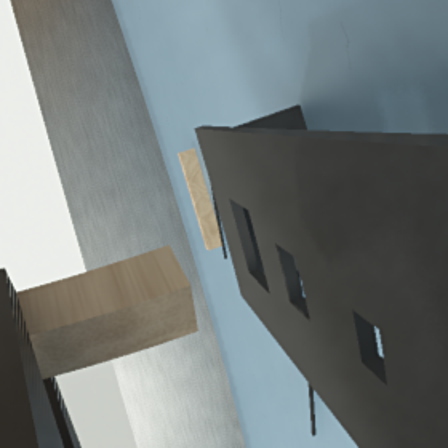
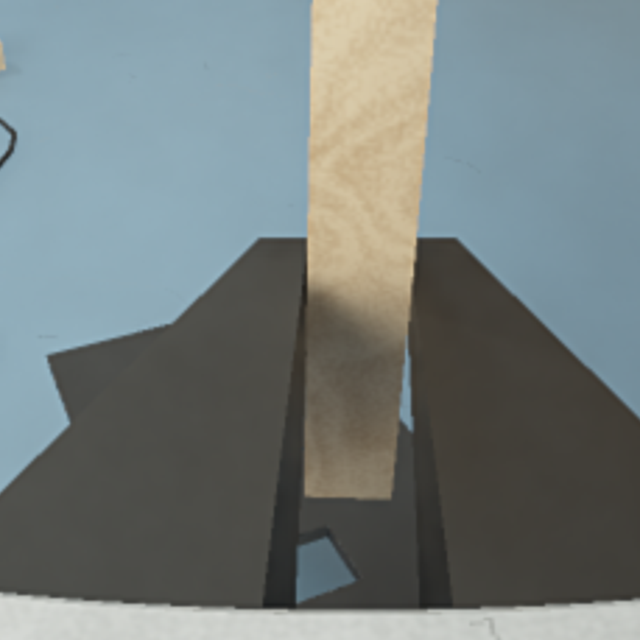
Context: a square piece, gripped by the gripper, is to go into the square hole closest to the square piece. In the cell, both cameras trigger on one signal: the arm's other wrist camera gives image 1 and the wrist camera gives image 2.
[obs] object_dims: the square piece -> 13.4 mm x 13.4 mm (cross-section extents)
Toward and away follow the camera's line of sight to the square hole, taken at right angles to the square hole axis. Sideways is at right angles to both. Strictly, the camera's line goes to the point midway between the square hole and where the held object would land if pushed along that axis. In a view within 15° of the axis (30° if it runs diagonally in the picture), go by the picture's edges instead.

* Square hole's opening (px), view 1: (292, 281)
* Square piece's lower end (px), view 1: (183, 287)
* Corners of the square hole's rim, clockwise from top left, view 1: (275, 244), (295, 258), (309, 320), (289, 301)
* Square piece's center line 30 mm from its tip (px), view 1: (41, 332)
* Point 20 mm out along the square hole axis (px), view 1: (203, 312)
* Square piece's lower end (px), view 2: (348, 465)
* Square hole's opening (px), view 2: (307, 564)
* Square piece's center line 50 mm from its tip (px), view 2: (361, 209)
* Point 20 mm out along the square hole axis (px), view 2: (303, 484)
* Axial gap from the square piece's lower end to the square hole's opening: 22.5 mm
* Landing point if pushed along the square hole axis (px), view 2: (349, 557)
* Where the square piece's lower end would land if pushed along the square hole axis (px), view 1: (287, 252)
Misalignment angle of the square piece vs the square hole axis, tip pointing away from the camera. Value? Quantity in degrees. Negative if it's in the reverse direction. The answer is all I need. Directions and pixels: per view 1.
5
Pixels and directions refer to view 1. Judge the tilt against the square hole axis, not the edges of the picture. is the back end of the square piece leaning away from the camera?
no
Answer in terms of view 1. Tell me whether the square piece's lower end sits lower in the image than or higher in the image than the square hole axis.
Higher
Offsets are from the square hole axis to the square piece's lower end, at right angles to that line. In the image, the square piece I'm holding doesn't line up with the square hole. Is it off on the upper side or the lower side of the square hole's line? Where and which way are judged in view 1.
upper
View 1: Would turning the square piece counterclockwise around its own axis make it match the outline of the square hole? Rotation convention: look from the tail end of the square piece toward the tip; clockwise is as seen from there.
Yes
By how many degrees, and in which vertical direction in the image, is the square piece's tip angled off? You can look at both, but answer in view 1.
2° up
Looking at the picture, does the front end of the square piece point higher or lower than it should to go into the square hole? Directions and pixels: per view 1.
higher
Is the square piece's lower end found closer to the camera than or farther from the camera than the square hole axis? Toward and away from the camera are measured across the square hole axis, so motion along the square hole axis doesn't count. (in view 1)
Closer
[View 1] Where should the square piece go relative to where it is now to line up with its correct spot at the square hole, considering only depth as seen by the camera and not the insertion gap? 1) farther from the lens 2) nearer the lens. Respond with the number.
1
